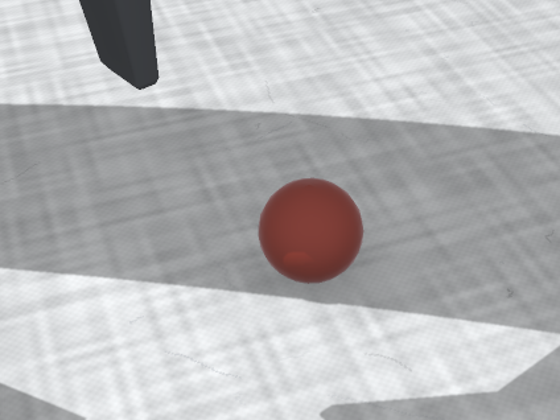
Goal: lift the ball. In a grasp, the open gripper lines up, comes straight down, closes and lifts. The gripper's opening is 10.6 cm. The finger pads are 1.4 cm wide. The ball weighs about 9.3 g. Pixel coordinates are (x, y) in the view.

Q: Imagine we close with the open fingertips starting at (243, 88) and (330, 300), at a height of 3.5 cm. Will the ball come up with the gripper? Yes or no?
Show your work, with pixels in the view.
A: Way in: clear.
Between the pads: nothing. They close 0.4 cm short of it.
Answer: No
